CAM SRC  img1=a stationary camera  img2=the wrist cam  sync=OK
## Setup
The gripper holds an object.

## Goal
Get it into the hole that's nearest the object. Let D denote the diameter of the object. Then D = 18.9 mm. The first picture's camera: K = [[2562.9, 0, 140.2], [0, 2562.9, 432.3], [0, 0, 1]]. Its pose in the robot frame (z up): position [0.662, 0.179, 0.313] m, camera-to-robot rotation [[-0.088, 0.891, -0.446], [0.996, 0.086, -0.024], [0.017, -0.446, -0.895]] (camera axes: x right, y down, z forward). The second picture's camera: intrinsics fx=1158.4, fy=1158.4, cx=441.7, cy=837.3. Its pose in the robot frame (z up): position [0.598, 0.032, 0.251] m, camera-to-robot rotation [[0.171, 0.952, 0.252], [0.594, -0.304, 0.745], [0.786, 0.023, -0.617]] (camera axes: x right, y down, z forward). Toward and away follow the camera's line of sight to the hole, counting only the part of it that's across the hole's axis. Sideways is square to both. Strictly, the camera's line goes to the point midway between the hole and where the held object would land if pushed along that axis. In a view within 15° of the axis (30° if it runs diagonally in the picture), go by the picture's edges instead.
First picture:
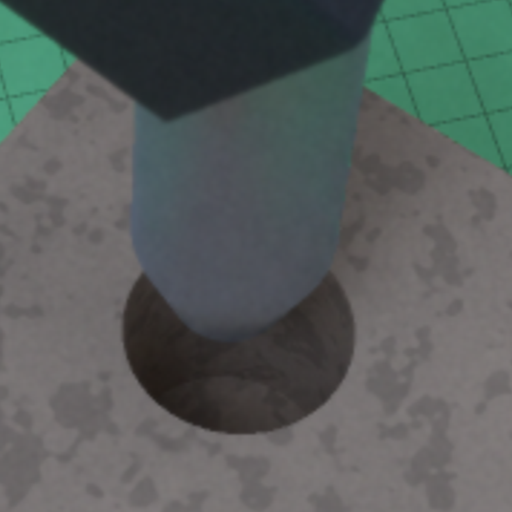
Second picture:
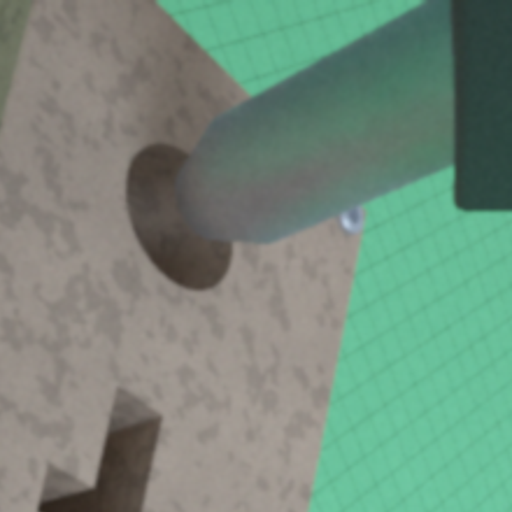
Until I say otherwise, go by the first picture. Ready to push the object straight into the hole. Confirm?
Yes. It's lined up and straight, so guide it straight in.
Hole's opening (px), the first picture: [238, 329]
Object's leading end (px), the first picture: [228, 290]
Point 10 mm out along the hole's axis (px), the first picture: [244, 278]
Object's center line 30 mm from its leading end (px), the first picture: [245, 113]
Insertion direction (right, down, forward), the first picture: [-0.02, 0.45, 0.89]
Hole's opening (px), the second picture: [181, 218]
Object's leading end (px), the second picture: [202, 202]
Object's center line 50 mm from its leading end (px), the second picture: [442, 84]
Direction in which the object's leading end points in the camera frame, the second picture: [-0.78, -0.02, 0.62]
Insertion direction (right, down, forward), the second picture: [-0.79, -0.02, 0.62]
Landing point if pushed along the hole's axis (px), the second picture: [175, 215]
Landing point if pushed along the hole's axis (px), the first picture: [225, 325]
